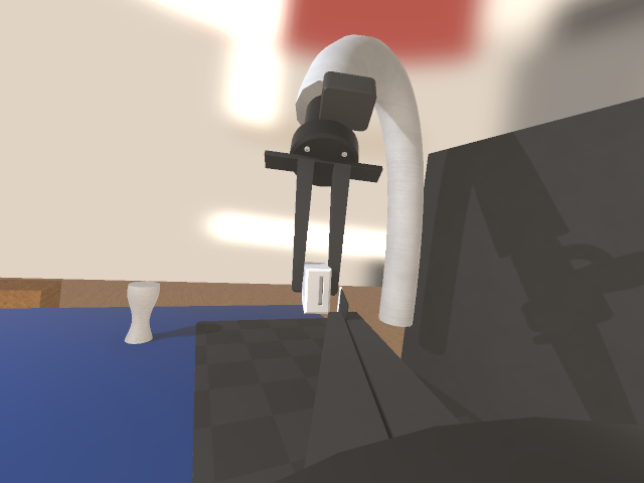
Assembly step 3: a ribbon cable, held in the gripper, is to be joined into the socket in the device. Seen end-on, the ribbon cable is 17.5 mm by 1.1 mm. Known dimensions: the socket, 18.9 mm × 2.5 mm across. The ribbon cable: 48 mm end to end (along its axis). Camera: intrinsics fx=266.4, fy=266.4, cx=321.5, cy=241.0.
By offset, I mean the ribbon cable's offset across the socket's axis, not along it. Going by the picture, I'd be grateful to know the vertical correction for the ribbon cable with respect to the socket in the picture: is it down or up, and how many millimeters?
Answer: Up, 5.2 mm
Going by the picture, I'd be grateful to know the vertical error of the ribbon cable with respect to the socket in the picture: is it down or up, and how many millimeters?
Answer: Down, 5.2 mm
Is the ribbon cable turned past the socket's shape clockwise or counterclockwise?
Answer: clockwise
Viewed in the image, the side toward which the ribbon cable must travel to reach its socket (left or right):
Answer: Left
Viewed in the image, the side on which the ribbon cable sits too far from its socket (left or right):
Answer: Right
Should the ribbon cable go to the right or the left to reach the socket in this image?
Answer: The left
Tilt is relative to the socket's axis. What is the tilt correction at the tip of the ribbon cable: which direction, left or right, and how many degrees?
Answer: Left, 6°
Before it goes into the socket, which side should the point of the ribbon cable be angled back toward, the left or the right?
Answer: It should be angled back toward the left.
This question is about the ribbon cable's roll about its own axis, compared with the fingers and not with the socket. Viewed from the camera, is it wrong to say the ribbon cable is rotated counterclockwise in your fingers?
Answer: Yes
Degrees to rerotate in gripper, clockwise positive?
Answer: -6°
